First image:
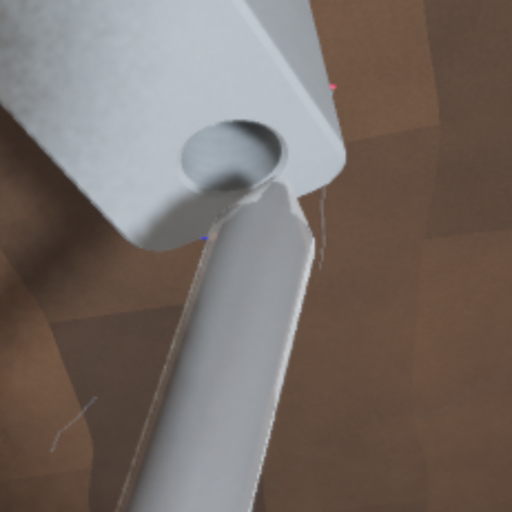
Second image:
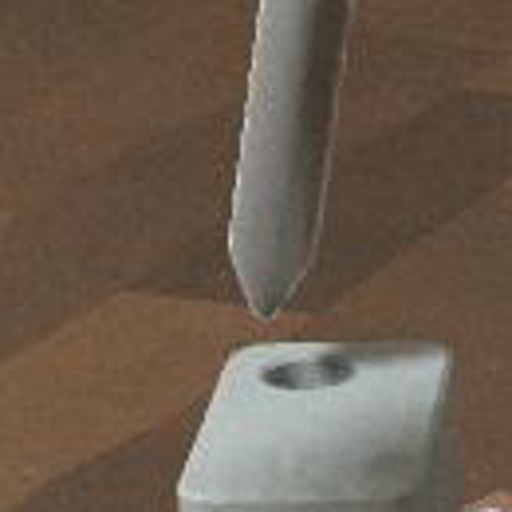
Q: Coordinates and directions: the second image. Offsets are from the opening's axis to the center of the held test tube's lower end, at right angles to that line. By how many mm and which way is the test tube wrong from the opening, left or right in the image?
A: 6.2 mm left

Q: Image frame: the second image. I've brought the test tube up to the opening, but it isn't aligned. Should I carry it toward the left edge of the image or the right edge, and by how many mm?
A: The right edge, 6.2 mm

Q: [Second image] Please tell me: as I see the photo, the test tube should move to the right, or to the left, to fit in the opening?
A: To the right

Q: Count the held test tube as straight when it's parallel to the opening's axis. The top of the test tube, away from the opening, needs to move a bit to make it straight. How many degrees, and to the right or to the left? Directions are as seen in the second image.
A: 10° to the left

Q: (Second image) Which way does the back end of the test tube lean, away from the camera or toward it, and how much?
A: Toward the camera, 17 degrees.
